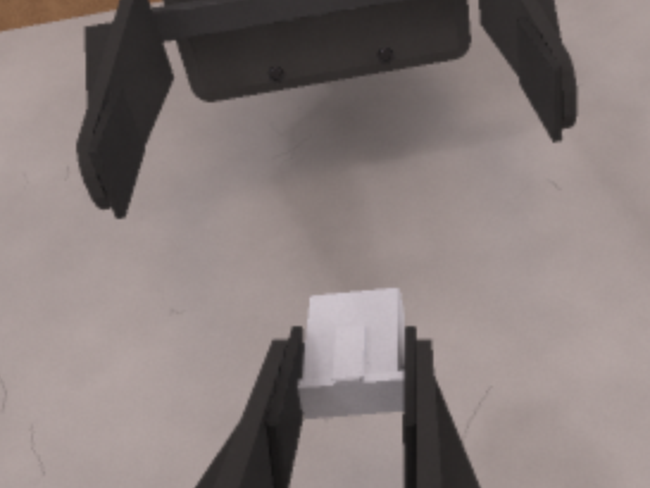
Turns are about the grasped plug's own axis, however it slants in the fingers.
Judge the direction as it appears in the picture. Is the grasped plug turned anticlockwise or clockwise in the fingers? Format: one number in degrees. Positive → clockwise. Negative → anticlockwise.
-6.7

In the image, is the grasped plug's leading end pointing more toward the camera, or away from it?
Away

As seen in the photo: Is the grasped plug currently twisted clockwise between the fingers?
No
